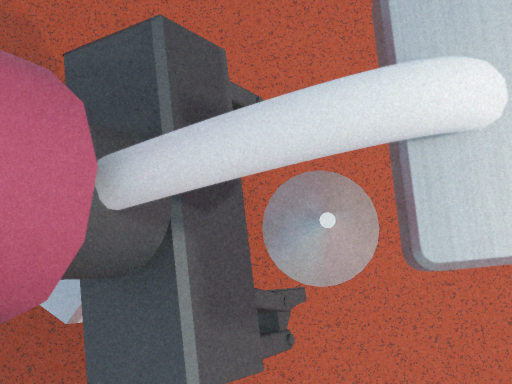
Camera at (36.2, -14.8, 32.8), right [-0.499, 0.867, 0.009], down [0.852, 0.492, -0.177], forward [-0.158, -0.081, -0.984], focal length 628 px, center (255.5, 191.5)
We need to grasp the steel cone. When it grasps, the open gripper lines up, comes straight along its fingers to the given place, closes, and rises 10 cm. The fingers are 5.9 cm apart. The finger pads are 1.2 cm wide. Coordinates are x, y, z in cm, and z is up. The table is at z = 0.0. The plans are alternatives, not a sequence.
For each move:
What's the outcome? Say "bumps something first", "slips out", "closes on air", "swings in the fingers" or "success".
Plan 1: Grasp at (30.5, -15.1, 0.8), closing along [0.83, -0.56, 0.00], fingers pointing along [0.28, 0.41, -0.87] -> slips out
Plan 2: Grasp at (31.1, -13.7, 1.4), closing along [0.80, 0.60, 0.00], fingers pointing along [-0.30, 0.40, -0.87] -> slips out
